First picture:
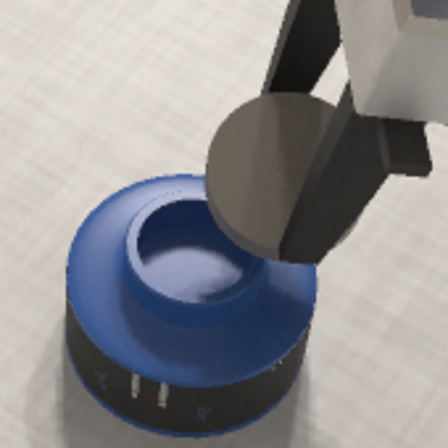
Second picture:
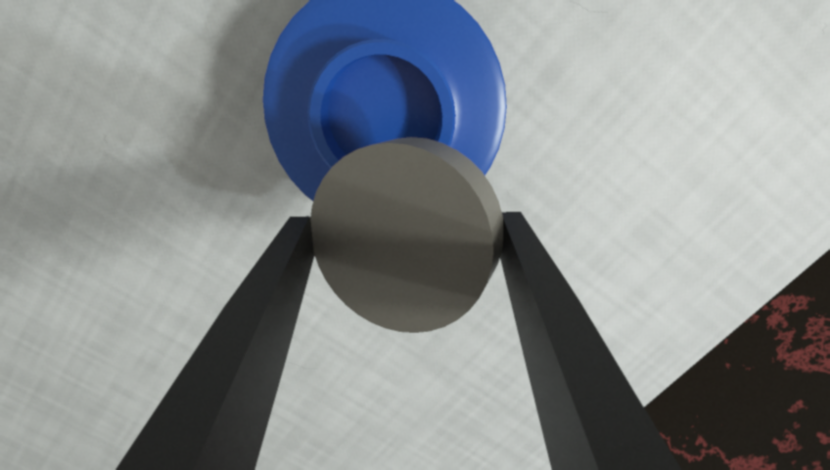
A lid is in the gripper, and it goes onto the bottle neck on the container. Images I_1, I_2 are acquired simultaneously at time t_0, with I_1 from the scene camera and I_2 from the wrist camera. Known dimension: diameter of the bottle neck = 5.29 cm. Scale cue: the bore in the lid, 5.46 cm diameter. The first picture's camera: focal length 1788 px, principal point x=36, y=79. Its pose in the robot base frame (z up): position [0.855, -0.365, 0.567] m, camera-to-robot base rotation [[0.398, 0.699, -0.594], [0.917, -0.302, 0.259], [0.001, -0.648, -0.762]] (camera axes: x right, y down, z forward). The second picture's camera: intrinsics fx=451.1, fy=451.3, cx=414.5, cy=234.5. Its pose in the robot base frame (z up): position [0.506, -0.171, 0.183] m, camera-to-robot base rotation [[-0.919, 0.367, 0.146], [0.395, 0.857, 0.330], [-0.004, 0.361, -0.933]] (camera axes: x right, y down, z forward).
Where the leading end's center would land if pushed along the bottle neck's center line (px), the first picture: x=279, y=219
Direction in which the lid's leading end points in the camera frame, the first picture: [0.05, 0.34, 0.94]
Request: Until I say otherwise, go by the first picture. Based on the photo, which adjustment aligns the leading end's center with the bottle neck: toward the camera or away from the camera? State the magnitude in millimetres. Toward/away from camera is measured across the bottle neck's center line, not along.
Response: Toward, 18.1 mm
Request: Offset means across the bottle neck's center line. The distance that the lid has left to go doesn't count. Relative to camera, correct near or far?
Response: Near
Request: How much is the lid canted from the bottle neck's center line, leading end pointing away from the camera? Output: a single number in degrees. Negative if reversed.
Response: 21
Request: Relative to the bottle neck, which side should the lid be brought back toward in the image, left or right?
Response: Left
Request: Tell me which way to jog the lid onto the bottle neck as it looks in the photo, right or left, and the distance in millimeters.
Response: Left, 29.5 millimeters
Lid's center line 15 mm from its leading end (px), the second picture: x=397, y=241
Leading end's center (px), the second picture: x=415, y=227
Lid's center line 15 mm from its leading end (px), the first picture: x=288, y=171
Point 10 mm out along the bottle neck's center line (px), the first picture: x=196, y=229
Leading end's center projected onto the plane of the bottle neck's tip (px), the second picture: x=415, y=207
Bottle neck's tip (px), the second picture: x=381, y=120
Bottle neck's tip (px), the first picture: x=195, y=245
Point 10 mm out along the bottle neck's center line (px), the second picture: x=379, y=123
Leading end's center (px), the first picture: x=285, y=183
